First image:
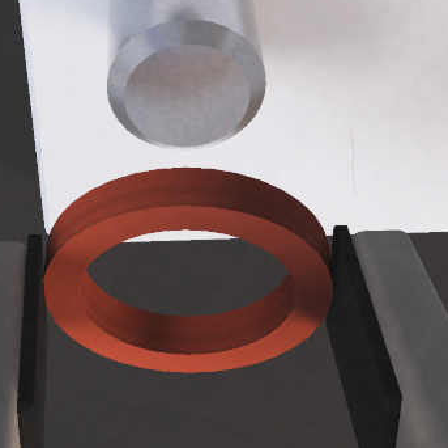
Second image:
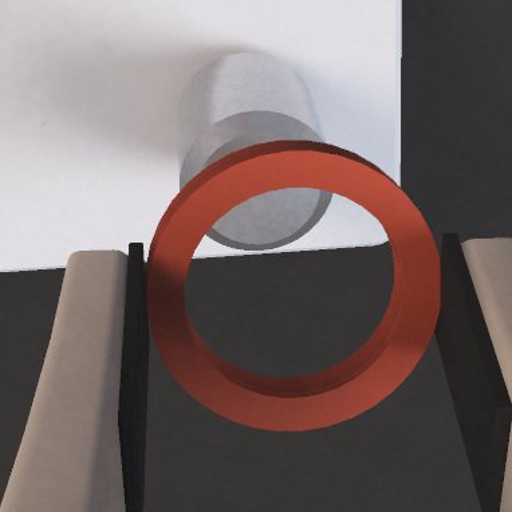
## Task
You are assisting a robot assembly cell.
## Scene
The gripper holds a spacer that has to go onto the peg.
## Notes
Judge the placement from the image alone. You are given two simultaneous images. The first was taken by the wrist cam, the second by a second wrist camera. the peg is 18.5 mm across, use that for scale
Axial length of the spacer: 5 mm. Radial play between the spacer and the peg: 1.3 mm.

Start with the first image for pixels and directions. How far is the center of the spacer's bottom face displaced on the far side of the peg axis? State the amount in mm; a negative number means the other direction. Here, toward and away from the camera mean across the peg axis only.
2.2

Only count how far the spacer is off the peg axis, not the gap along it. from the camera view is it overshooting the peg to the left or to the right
to the left

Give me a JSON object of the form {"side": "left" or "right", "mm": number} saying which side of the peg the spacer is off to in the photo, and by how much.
{"side": "left", "mm": 1.2}

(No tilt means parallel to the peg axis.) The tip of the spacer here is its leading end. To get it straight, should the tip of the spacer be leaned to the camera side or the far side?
Lean it 10.6° to the far side.

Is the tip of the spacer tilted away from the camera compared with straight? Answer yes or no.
no

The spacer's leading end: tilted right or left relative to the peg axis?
Right

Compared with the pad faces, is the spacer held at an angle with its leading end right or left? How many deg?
3.9 degrees right
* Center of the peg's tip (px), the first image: [186, 97]
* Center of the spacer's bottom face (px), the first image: [186, 257]
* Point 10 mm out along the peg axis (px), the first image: [190, 150]
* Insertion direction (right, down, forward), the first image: [0.03, -0.62, 0.78]
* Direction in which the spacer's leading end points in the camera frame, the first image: [0.06, -0.76, 0.65]
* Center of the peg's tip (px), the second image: [258, 190]
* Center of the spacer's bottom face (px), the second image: [288, 278]
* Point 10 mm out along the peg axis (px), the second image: [265, 230]
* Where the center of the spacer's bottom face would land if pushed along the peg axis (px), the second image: [267, 172]
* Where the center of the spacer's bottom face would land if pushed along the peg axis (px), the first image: [177, 113]
